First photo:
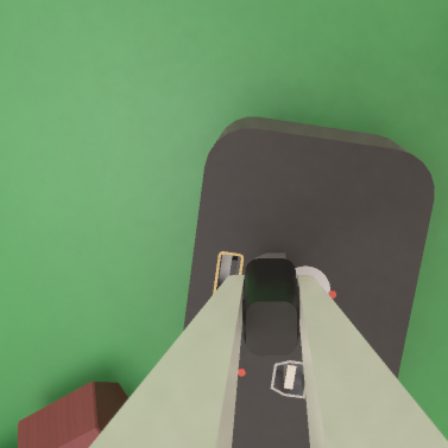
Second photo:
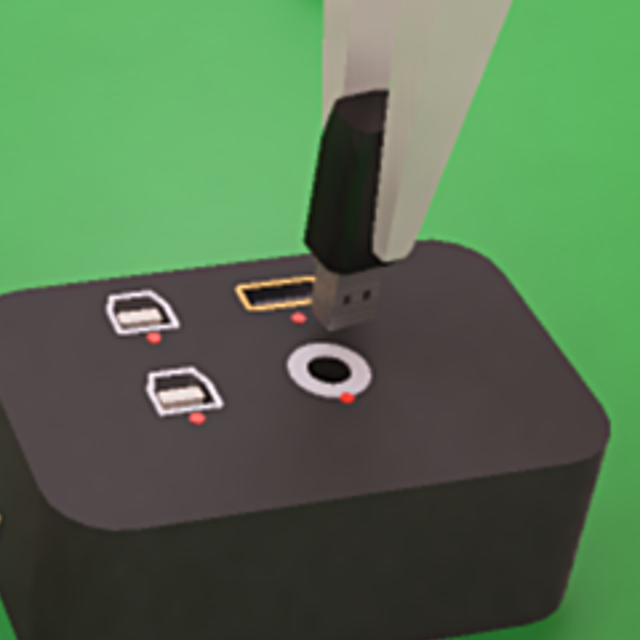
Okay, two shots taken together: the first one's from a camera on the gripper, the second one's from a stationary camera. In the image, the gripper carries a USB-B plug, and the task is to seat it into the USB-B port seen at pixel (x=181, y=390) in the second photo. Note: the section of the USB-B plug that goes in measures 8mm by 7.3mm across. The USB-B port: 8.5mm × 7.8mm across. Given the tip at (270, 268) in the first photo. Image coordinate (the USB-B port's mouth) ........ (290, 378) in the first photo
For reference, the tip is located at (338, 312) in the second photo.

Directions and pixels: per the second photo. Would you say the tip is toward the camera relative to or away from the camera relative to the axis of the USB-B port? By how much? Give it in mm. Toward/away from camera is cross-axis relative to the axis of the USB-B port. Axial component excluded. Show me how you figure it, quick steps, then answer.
The second photo: tip at (338, 312), USB-B port at (181, 390)
The first photo: tip at (270, 268), USB-B port at (290, 378)
Let g be the gap along the axis, d the offset away from the second photo's camera, and s the offset to the right in the second photo
s ≈ 21.3 mm
In the second photo it looks 15.4 mm out along the axis: 0.77 g + 0.64 d - 0.02 s = 15.4
In the first photo it looks -25.9 mm out along the axis: 0.43 g - 0.57 d - 0.7 s = -25.9
Solving: g = 2.8 mm, d = 21.4 mm
Answer: Away, 21.4 mm
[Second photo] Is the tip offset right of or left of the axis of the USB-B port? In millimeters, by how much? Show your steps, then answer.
Tip at (338, 312), USB-B port at (181, 390)
Gap along the axis ≈ 2.9 mm
Pushed straight in, it lands at (335, 327)
Its miss has a component of 142.1 px right
Scale that way ≈ 6.68 px/mm
Offset = 142.1 / 6.68 = 21.3 mm
Answer: Right, 21.3 mm
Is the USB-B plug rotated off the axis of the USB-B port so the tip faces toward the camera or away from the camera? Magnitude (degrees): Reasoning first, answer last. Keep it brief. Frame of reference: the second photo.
Tip at (338, 312)
30 mm back along its center line: (368, 153)
If it were straight, that would be at (369, 151)
The difference has a component of 1.4 px toward the camera
At about 3.76 px/mm, that's 1.4 / 3.76 = 0.4 mm
Its tail end leans asin(0.4 / 30) = 1° that way, so its tip points away from the camera
Answer: Away, 1 degree
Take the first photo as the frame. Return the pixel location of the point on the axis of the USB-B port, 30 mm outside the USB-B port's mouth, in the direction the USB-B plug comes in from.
(294, 441)
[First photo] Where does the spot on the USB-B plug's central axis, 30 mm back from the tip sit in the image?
(271, 314)
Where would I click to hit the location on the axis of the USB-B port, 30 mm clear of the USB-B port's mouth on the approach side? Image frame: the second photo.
(204, 228)
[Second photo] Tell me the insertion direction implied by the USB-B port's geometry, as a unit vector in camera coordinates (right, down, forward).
[-0.05, 0.81, 0.58]
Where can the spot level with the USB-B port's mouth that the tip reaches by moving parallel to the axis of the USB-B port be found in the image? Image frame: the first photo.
(270, 265)
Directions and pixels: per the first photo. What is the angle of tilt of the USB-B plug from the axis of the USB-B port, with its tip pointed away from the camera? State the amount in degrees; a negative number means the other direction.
-1
